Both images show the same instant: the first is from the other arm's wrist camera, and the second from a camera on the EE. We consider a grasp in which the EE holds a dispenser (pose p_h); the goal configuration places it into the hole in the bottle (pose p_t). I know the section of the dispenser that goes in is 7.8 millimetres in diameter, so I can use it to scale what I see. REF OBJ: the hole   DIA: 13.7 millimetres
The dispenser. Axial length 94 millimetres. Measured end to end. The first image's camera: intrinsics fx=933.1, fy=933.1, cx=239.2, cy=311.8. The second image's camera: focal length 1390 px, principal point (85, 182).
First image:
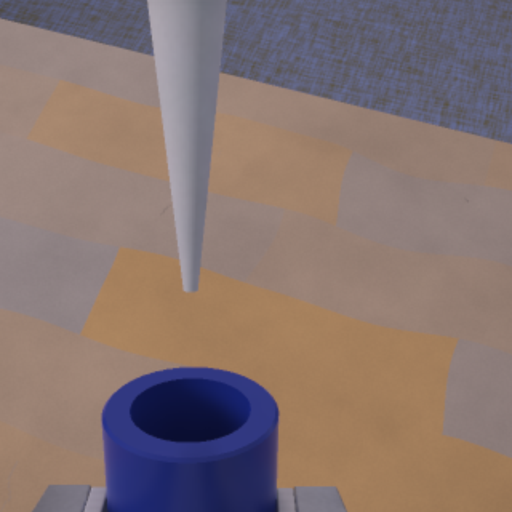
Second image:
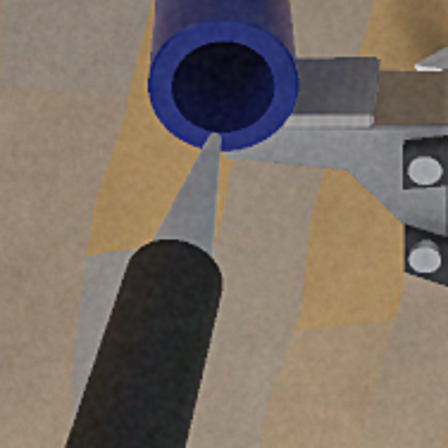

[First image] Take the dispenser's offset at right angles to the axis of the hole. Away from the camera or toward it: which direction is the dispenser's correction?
Toward the camera.

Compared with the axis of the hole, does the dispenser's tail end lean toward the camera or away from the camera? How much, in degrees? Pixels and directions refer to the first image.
away, 8°

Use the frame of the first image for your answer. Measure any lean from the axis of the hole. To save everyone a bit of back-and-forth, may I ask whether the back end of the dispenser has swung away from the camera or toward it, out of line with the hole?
Away

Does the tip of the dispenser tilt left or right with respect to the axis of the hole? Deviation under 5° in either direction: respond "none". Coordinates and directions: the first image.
none

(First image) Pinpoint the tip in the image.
(190, 290)

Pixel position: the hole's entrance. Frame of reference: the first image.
(190, 408)

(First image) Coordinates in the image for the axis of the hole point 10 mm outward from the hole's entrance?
(189, 329)

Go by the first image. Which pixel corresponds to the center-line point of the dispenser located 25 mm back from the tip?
(187, 48)

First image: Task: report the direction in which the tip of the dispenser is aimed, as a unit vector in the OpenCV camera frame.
[0.00, 0.95, 0.31]

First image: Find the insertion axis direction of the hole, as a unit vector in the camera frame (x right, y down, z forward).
[-0.01, 0.90, 0.44]

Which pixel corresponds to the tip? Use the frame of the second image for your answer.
(214, 138)

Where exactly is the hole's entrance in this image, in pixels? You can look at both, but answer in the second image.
(223, 87)

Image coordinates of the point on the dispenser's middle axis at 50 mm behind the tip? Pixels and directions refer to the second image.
(141, 395)

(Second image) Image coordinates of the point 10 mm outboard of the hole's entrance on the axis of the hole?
(223, 123)

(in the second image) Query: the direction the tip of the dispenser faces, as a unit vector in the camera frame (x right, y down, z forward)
[0.22, -0.51, 0.83]

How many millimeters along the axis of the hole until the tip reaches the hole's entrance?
14.3 mm

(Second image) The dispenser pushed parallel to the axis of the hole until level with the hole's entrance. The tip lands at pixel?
(215, 87)

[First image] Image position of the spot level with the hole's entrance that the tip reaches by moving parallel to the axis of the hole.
(192, 403)
